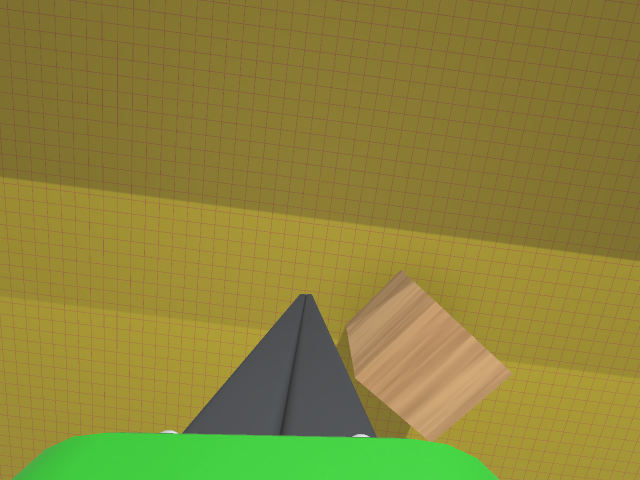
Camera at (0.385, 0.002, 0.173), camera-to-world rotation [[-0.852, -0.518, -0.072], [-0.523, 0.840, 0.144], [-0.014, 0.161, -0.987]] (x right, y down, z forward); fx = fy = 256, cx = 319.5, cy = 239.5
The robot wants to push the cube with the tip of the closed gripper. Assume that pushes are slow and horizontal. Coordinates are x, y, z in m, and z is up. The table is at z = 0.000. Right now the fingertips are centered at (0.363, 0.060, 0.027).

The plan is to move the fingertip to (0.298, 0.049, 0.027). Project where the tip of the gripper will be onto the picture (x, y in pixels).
(403, 338)

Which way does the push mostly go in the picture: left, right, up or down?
right

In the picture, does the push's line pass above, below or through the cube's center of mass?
Through it

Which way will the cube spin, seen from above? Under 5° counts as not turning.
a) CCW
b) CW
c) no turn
c

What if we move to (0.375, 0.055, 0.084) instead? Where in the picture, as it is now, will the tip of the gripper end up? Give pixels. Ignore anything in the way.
(273, 333)

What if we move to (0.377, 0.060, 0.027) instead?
(286, 288)

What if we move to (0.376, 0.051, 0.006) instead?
(297, 267)

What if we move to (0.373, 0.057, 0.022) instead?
(293, 284)

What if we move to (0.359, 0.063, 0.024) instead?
(308, 305)
